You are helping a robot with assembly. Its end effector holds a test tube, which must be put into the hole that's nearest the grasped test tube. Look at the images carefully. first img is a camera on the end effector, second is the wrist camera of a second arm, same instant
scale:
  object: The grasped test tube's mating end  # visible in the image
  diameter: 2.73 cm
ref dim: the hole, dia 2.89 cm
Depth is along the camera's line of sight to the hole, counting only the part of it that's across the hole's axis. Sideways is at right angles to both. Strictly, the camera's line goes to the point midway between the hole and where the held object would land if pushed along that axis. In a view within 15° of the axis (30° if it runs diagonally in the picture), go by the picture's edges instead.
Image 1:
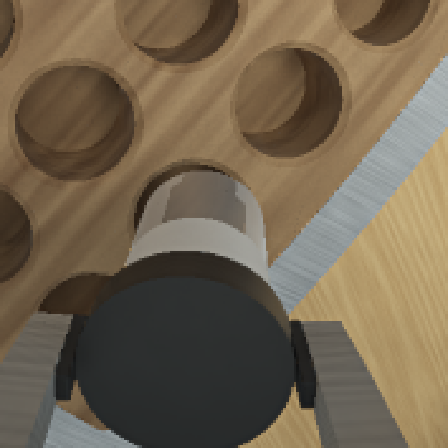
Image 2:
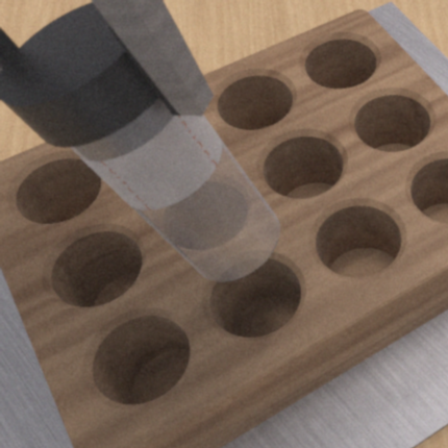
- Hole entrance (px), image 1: (192, 220)
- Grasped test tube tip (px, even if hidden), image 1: (202, 226)
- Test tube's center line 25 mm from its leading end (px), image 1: (197, 270)
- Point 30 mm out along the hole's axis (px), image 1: (223, 267)
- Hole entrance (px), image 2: (254, 293)
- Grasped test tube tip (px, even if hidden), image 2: (238, 244)
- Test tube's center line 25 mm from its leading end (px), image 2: (187, 185)
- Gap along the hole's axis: 18.9 mm
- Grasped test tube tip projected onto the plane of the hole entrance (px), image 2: (255, 277)
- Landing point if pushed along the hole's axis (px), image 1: (184, 199)

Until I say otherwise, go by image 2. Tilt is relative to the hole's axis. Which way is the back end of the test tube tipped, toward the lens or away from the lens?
Away from the lens

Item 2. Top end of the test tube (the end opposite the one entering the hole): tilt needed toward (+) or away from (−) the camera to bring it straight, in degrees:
12°

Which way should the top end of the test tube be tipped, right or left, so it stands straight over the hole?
It should be tipped right.

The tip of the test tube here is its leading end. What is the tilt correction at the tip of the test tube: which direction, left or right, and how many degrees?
Left, 11°

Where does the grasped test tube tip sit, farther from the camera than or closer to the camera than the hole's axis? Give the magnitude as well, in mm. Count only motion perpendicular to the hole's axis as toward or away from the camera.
5.5 mm farther

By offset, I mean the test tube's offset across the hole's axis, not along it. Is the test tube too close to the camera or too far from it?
Too far
